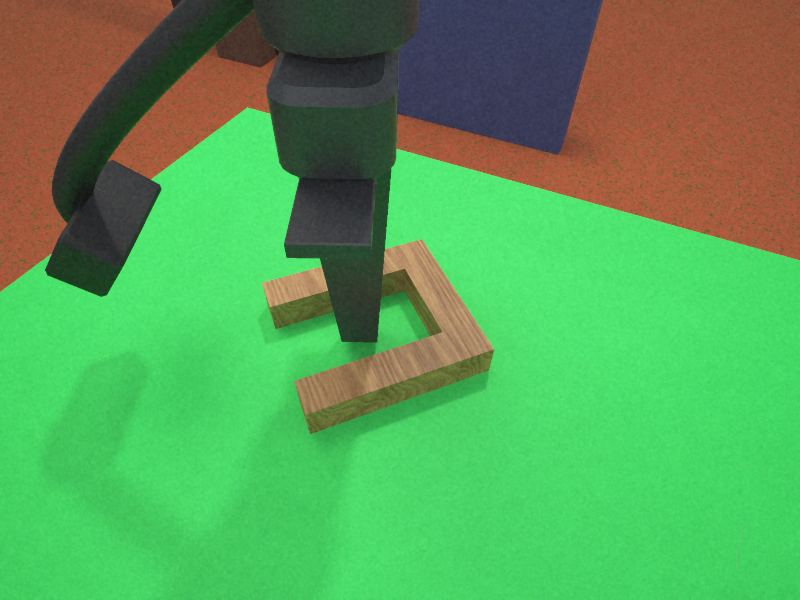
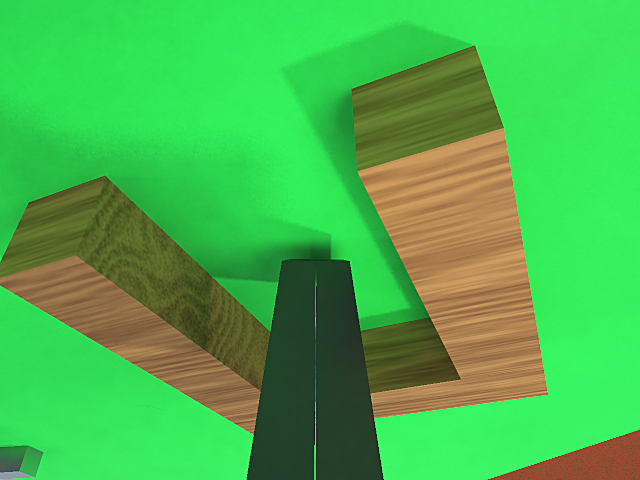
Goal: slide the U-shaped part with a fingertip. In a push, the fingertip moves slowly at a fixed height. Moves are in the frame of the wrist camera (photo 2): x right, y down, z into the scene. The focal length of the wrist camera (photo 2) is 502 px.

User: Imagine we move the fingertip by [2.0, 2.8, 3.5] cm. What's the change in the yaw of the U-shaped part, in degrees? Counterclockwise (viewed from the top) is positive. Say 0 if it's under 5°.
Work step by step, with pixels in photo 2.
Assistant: The push goes from [315, 278] to [387, 365].
In photo 2, it goes mostly down.
The center of mass is at [336, 326]. Projected to the push's height, it's at [336, 309].
The push's line passes through the center of mass.
Pushing down, through the center of mass, slides it with almost no turn.
Answer: 0
